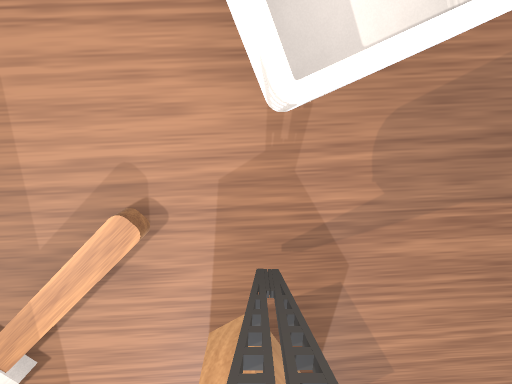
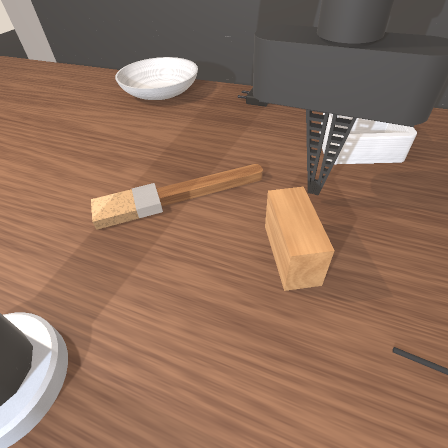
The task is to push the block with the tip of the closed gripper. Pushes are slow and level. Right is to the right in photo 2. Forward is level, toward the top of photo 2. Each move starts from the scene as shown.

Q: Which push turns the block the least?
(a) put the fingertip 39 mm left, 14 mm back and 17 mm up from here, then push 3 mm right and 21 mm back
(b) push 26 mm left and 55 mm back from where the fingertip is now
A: (a)

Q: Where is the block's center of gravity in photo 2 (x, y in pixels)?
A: [294, 236]
